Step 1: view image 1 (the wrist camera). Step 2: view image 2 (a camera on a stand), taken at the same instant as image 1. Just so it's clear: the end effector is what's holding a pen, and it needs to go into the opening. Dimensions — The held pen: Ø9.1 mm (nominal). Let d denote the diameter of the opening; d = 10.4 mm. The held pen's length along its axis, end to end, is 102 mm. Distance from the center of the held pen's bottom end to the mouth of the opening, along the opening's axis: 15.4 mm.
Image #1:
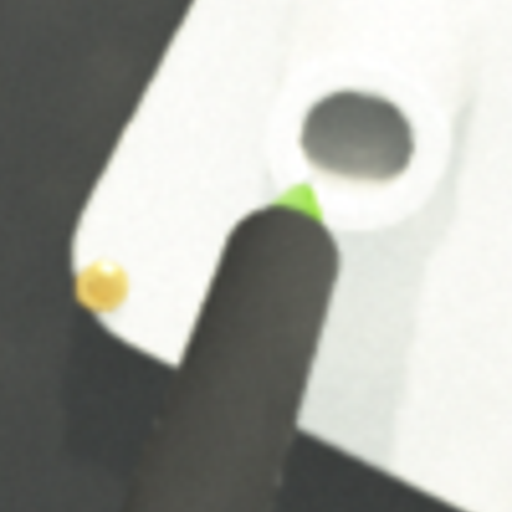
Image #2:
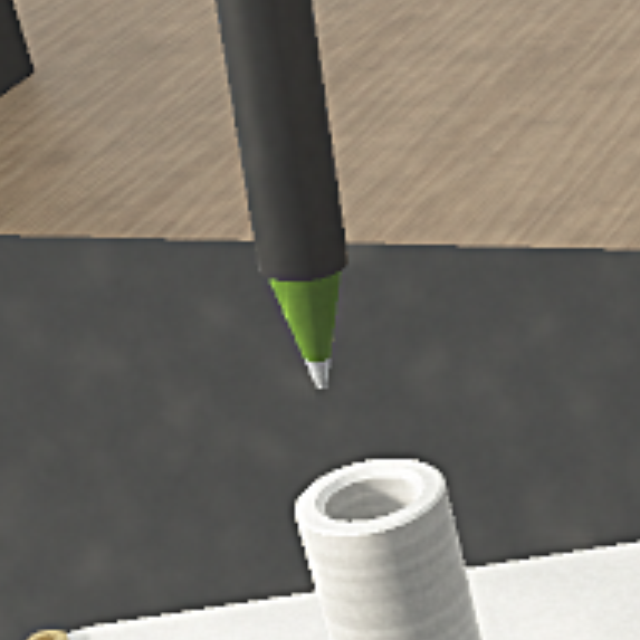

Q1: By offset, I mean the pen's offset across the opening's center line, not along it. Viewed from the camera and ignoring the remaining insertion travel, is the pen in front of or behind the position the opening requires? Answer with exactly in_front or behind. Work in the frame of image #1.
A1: in_front

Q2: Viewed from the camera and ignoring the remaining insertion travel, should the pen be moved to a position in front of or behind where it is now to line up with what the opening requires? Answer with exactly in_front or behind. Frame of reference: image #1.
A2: behind

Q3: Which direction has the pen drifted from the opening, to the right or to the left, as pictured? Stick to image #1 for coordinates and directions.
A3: It has drifted to the left.

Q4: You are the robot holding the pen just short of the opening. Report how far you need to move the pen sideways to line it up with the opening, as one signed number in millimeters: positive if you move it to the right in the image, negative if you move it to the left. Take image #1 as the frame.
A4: +3.1 mm

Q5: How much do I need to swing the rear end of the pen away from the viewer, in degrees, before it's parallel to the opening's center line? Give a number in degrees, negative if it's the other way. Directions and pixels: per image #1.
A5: -5

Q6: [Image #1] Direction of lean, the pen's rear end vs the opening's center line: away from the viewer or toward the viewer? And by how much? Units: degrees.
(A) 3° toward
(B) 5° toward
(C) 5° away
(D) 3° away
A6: C

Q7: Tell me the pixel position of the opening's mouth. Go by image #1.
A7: [354, 148]

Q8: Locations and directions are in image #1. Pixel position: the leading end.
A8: [308, 178]

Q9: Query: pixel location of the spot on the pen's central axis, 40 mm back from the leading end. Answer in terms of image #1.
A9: [222, 436]

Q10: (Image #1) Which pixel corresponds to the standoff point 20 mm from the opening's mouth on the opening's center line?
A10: [332, 232]

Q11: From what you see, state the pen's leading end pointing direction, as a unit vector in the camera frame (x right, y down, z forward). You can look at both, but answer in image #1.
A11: [0.06, -0.36, 0.93]

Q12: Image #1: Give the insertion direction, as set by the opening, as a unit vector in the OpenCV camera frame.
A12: [0.02, -0.28, 0.96]

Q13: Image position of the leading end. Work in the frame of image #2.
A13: [322, 387]

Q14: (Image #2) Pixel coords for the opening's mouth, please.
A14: [369, 493]

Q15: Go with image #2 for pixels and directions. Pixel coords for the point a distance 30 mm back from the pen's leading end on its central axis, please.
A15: [281, 118]

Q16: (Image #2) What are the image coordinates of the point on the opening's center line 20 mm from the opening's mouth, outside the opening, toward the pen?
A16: [328, 332]

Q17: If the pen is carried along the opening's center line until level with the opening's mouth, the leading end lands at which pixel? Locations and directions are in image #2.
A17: [354, 511]

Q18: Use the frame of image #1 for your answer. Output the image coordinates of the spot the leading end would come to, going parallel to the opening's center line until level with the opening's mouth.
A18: [327, 116]

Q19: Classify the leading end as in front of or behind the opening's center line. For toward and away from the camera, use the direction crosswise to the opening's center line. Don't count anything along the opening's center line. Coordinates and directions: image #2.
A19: in front

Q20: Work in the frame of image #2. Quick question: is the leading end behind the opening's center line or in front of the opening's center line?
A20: in front
